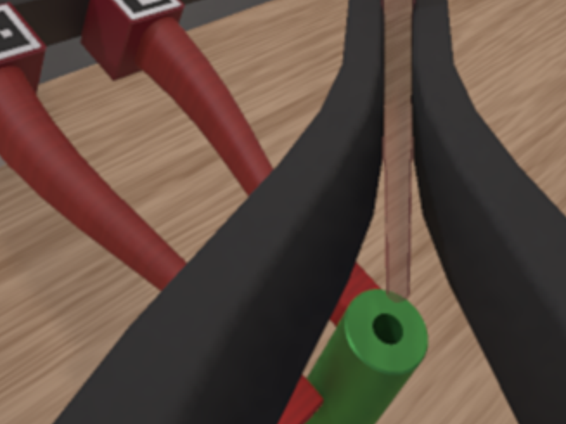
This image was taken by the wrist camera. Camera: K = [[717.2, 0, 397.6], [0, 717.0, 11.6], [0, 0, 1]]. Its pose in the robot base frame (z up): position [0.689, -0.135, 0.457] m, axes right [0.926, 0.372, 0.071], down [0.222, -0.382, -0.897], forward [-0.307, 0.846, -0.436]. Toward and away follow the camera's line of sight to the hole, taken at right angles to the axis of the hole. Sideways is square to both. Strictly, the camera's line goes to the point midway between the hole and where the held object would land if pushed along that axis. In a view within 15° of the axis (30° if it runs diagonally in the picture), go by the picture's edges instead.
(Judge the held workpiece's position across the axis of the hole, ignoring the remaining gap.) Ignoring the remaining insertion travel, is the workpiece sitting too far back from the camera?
No.
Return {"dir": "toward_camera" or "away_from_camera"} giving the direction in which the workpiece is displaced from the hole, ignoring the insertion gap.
{"dir": "toward_camera"}
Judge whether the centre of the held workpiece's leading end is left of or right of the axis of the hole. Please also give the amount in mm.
2 mm left
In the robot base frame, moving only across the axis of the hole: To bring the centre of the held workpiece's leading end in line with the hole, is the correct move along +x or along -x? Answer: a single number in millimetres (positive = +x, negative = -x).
+2
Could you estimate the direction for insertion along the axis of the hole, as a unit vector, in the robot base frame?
[-0.33, 0.02, -0.95]
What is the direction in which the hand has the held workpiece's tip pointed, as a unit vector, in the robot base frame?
[0.00, 0.18, -0.98]
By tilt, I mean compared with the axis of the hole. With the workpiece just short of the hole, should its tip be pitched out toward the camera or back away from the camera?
Out toward the camera
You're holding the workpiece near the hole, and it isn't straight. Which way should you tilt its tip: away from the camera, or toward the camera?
toward
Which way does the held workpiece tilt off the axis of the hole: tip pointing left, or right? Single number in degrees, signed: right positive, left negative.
+18
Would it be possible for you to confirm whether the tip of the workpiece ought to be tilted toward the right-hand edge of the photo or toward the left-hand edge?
It ought to be tilted toward the left-hand edge.
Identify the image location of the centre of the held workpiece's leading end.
[398, 291]
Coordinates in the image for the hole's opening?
[387, 328]
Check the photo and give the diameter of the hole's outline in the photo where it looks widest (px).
35
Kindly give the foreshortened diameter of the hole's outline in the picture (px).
28
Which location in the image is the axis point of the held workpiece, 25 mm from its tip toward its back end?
[398, 198]
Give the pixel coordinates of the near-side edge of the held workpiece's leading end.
[392, 301]
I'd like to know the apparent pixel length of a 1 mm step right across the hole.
5.5
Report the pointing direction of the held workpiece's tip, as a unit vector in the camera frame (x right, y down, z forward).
[0.00, 0.82, 0.58]
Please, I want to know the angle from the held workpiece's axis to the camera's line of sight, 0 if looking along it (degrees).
33
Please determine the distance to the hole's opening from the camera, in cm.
14.8 cm
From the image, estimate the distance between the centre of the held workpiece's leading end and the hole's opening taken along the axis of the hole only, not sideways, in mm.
12
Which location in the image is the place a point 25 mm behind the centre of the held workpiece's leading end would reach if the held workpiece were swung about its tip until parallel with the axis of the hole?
[454, 203]
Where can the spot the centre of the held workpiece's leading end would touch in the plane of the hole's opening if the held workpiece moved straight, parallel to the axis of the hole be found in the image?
[374, 328]
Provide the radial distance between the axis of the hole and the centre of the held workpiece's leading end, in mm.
3
